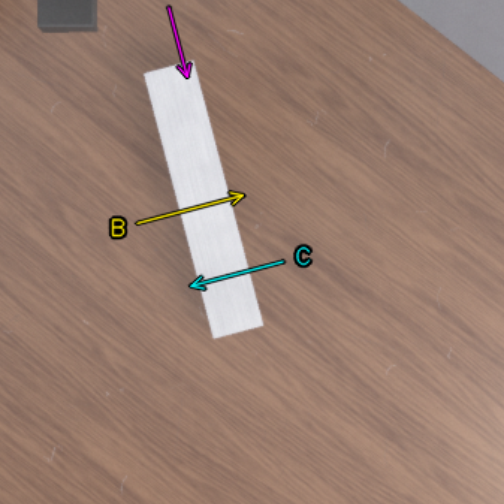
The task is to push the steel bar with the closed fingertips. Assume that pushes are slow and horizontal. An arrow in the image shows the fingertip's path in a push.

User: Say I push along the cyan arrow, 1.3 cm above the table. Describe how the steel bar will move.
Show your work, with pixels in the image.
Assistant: The push goes from (283, 261) to (191, 285).
In the image, it goes mostly left.
The center of mass is at (204, 199).
The push's line passes below the center of mass.
Pushing left, below the center of mass, turns it clockwise.
Answer: It slides, and turns clockwise by about 25° (seen from above).
